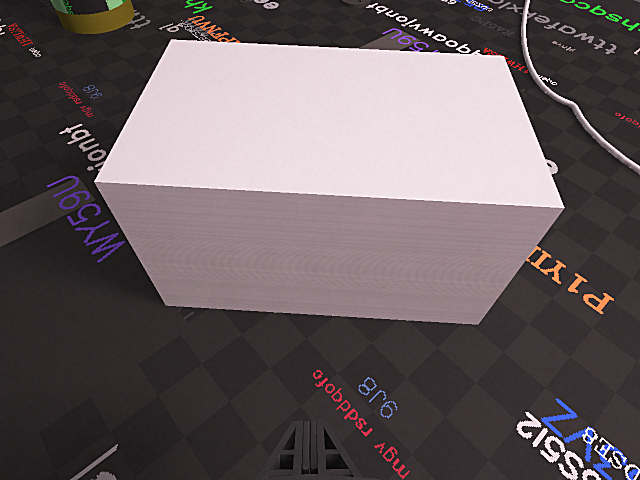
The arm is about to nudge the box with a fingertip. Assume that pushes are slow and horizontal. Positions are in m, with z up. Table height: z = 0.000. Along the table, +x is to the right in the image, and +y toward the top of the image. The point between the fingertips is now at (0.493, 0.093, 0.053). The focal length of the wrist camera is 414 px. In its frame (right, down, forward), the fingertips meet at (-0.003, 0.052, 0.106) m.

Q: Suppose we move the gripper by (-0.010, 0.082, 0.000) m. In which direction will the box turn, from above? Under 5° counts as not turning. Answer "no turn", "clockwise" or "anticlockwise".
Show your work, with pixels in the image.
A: The push goes from (309, 443) to (286, 204).
In the image, it goes mostly up.
The center of mass is at (328, 185). Projected to the push's height, it's at (329, 162).
The push's line passes left of the center of mass.
Pushing up, left of the center of mass, turns it clockwise.
Answer: clockwise
